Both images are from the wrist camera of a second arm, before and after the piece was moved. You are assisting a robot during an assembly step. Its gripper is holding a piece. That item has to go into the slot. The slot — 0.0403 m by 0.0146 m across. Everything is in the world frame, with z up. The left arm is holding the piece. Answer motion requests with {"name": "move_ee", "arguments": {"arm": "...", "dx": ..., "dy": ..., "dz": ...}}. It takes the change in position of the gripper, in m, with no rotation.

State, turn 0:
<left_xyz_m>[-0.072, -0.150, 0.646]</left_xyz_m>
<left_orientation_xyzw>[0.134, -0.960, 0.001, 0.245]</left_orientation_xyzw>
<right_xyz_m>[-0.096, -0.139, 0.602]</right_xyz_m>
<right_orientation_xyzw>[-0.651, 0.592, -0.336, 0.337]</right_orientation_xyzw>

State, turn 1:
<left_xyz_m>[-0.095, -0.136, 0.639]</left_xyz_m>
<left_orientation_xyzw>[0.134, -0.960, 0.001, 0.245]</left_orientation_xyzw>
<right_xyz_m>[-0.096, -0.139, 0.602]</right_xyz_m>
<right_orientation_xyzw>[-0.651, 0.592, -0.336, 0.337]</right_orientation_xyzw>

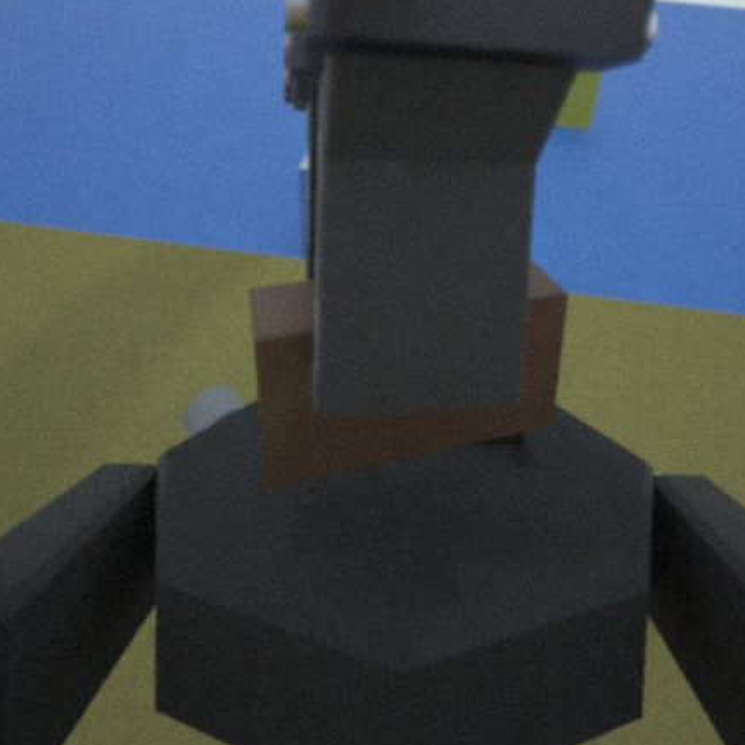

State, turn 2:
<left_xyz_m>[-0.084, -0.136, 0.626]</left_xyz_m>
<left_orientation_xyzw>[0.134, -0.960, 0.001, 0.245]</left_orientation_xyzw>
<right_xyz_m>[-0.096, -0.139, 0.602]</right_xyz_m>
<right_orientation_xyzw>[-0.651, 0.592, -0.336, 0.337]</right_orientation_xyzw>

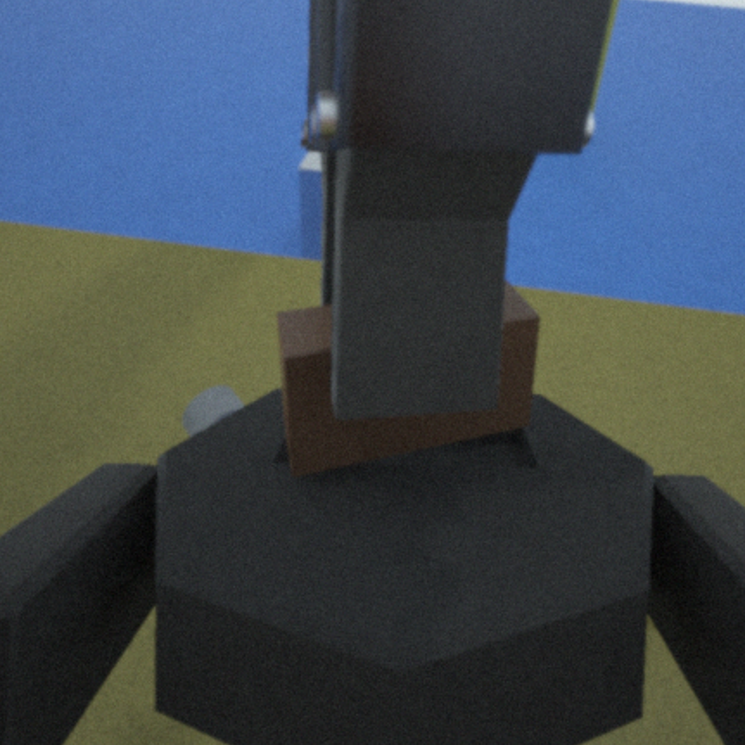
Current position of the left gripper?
[-0.084, -0.136, 0.626]

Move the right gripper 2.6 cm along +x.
{"name": "move_ee", "arguments": {"arm": "right", "dx": 0.026, "dy": 0.000, "dz": 0.000}}
